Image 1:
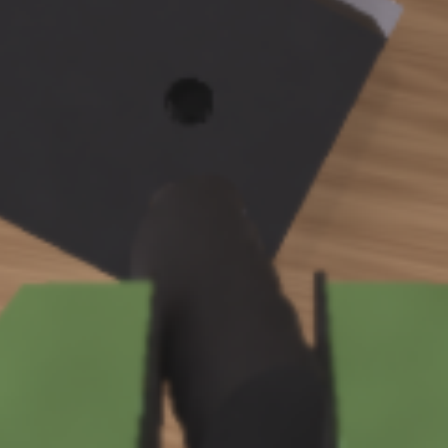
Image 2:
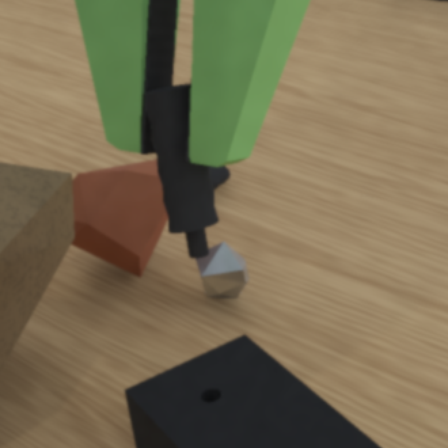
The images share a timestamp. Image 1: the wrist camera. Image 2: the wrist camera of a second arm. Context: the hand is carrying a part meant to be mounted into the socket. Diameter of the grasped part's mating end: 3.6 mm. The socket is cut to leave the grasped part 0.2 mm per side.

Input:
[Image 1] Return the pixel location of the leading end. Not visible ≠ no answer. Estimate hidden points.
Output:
[175, 206]

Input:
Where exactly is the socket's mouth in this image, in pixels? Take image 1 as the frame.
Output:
[189, 101]

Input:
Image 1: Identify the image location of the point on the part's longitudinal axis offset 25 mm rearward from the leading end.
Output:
[247, 395]

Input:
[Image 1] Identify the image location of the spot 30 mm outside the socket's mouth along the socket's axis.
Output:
[175, 170]

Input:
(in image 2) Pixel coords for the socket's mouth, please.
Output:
[210, 395]

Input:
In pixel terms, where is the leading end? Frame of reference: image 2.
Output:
[199, 255]

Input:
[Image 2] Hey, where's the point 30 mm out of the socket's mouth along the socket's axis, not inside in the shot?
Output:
[192, 262]

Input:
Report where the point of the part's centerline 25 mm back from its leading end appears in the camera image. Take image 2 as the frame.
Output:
[174, 115]

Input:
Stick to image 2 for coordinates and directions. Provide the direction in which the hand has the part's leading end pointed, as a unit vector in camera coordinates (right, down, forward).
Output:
[0.15, 0.94, 0.30]

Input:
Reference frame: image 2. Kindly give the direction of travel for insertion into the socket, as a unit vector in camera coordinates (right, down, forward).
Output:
[0.08, 0.83, 0.55]

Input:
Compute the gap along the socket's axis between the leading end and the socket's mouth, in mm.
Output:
30.1 mm

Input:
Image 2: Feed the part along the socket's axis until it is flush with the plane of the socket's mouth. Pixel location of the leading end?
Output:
[217, 387]

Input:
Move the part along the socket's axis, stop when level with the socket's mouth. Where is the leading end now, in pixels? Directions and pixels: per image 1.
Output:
[189, 130]

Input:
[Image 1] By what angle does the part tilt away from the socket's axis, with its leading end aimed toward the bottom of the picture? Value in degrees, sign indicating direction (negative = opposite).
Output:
-11

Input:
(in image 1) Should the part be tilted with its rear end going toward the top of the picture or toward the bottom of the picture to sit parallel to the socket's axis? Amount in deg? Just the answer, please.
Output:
Up, 11 degrees

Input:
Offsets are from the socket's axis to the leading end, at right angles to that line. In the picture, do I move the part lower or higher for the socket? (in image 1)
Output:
Move it higher in the picture.

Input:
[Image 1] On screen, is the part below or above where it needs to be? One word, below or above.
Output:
below

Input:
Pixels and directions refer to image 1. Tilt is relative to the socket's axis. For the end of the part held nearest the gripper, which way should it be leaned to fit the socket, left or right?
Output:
left

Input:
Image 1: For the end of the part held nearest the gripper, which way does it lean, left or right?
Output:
right

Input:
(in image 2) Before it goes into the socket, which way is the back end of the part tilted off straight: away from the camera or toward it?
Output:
The back end is tilted 16° away from the camera.

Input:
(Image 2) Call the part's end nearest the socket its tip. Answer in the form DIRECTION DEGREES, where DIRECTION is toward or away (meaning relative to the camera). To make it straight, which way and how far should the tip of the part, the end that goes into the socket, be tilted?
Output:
away 16
